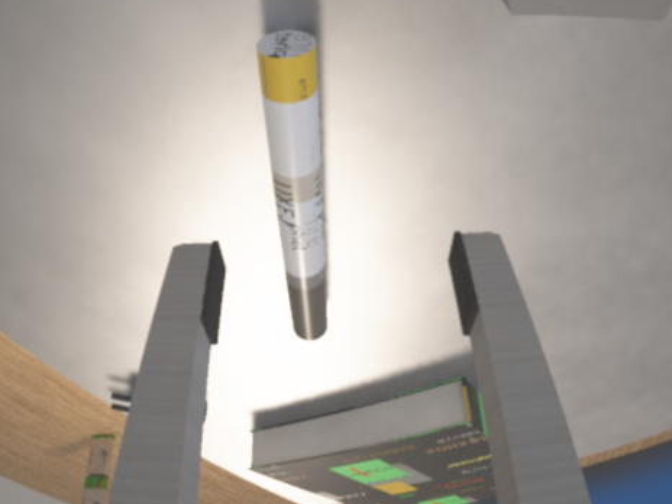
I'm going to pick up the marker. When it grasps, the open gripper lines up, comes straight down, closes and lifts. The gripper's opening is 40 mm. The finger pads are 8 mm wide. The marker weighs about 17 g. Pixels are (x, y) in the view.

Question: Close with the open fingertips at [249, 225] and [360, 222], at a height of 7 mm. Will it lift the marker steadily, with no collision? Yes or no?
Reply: Yes
